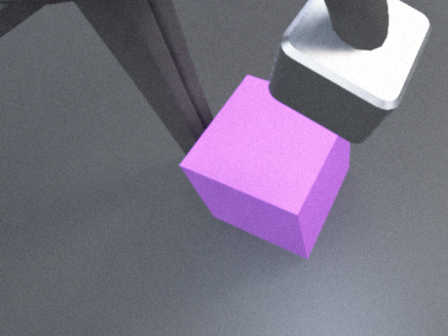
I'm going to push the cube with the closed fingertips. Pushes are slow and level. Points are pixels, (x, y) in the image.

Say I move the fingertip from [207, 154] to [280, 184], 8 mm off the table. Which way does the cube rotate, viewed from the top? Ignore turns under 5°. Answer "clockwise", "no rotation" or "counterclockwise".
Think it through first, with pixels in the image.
In the image, it goes mostly right.
The center of mass is at [277, 166]. Projected to the push's height, it's at [282, 184].
The push's line passes through the center of mass.
Pushing right, through the center of mass, slides it with almost no turn.
Answer: no rotation
